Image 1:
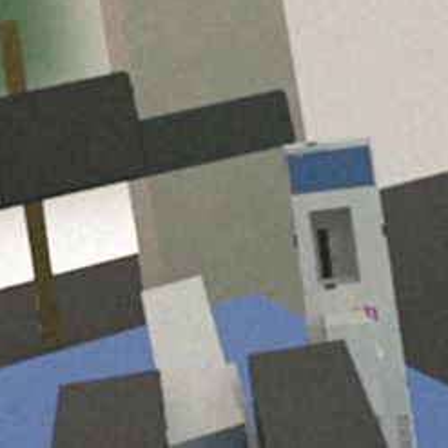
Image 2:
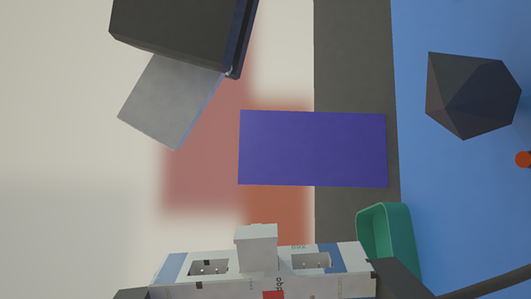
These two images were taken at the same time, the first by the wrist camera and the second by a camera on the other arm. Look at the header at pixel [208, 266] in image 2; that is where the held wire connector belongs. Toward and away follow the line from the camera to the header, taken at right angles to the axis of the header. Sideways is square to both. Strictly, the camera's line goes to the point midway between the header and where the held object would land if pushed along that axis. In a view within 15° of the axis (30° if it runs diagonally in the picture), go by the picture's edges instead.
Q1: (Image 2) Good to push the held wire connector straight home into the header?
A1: Not yet. Tilt the held wire connector's back end 39° to the left, pivoting on its tip. Roll it 4° clockwise, as seen from its back end. Move the held wire connector 9.2 mm to the right and 24.2 mm away from the viewer. Then guide it straight in.
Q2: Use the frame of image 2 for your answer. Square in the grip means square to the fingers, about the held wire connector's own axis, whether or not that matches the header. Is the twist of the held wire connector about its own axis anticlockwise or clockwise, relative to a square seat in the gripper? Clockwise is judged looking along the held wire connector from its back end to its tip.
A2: Anticlockwise
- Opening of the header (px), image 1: [334, 246]
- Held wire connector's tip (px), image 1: [179, 320]
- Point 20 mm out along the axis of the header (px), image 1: [340, 259]
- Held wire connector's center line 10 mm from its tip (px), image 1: [192, 377]
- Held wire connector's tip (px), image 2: [150, 133]
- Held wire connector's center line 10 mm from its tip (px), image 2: [171, 99]
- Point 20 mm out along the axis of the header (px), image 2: [201, 223]
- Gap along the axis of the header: 61.8 mm
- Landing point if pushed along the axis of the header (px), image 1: [212, 261]
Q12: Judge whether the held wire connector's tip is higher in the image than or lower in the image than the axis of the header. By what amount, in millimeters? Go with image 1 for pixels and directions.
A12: 3.3 mm lower
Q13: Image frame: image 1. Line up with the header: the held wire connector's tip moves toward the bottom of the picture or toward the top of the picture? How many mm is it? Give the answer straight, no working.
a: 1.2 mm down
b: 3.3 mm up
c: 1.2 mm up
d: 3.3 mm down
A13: b
